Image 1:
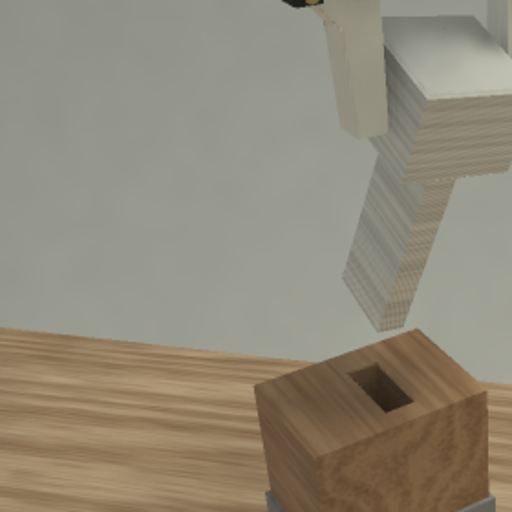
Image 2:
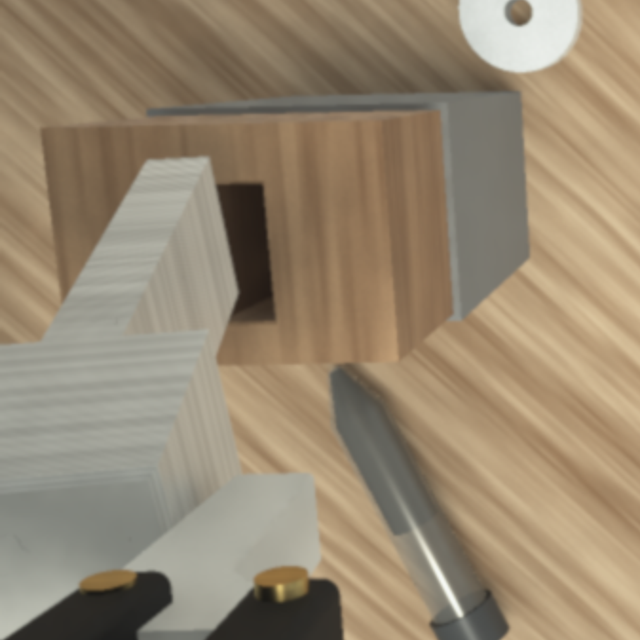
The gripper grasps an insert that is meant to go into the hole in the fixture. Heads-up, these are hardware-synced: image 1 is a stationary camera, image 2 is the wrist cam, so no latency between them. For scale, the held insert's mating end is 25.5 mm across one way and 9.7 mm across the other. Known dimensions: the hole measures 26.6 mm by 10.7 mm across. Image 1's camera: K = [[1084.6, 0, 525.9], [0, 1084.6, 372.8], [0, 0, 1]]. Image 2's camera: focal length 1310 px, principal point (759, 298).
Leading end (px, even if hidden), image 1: (371, 304)
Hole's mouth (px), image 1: (380, 386)
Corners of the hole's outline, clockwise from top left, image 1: (348, 372), (375, 362), (414, 400), (385, 411)
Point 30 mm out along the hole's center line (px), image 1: (374, 310)
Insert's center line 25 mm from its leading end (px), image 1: (390, 247)
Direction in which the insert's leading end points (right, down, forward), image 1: [-0.32, 0.66, 0.68]
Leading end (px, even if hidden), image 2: (194, 226)
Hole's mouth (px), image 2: (240, 253)
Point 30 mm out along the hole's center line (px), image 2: (171, 280)
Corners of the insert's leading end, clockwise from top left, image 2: (153, 162), (206, 159), (234, 287), (183, 291)
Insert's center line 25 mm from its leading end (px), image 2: (162, 298)
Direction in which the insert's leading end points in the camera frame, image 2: [-0.17, -0.48, 0.86]
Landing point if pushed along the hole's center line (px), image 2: (254, 208)
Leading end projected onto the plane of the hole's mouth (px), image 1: (377, 371)

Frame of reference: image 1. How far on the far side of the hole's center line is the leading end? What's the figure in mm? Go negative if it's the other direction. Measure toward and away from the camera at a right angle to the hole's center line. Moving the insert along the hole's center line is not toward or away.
9.2

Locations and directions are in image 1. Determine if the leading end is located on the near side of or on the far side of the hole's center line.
Far side

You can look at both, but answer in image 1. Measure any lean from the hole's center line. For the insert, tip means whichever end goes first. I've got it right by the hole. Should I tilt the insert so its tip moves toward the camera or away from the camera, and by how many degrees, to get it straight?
Tip toward the camera, 13°

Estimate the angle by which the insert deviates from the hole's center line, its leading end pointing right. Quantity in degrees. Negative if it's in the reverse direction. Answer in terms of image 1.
-16

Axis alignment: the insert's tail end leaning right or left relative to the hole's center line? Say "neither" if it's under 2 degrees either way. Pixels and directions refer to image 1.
Right
